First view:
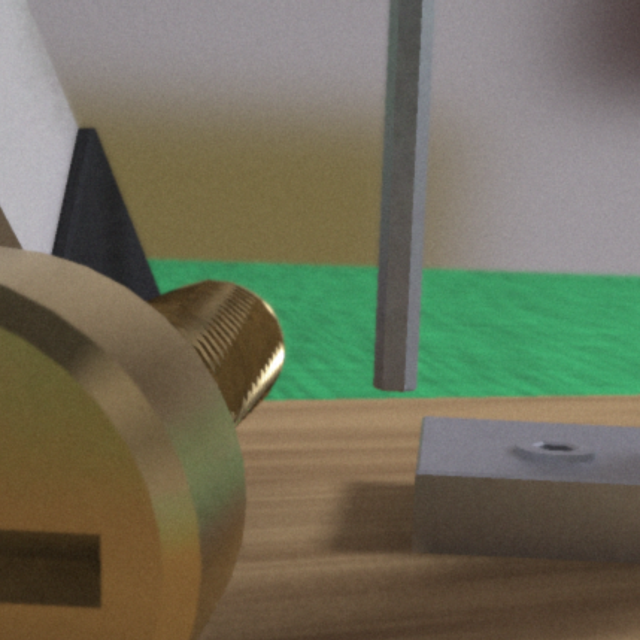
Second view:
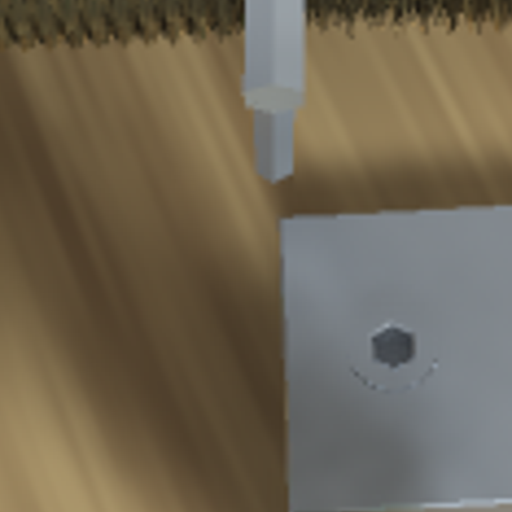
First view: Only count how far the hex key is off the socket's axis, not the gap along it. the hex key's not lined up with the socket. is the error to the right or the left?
to the left

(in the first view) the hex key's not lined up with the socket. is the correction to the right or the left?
to the right

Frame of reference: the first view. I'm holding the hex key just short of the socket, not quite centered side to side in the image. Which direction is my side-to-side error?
Leftward.

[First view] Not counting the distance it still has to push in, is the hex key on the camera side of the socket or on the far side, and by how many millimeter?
On the camera side, 13.9 mm.

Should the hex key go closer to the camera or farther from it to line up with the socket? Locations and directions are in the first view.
Farther

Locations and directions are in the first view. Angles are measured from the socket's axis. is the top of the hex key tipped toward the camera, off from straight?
no

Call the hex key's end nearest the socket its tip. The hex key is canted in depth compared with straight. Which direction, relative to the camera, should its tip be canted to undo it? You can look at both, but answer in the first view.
Away from the camera

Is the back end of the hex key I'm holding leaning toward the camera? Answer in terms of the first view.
No.
